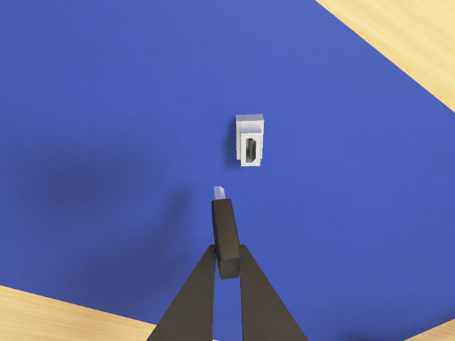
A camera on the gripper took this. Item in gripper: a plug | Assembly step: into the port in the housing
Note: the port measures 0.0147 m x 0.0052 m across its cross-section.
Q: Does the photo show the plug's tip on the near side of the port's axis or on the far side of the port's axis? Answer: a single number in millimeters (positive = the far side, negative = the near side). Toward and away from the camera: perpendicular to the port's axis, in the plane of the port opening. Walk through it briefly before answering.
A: Tip at (218, 196), port at (250, 150)
Gap along the axis ≈ 22.3 mm
Pushed straight in, it lands at (220, 168)
Its miss has a component of 16.0 px to the far side
Scale that way ≈ 1.59 px/mm
Offset = 16.0 / 1.59 = 10.1 mm
Final answer: +10.1

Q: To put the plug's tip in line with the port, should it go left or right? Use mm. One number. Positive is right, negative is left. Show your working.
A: Tip at (218, 196), port at (250, 150)
Gap along the axis ≈ 22.3 mm
Pushed straight in, it lands at (220, 168)
Its miss has a component of 31.7 px left
Scale that way ≈ 1.92 px/mm
Offset = 31.7 / 1.92 = 16.5 mm
Final answer: +16.5

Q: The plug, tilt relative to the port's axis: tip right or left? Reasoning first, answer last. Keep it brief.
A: Tip at (218, 196)
30 mm back along its center line: (227, 254)
If it were straight, that would be at (216, 249)
The difference has a component of 10.4 px right
At about 2.63 px/mm, that's 10.4 / 2.63 = 4.0 mm
Its tail end leans asin(4.0 / 30) = 8° that way, so its tip points left
Final answer: left

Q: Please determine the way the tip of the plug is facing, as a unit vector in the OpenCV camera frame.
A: [-0.14, -0.67, 0.73]

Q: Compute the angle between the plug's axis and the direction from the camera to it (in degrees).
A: 48°

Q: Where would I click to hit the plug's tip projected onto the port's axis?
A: (254, 177)
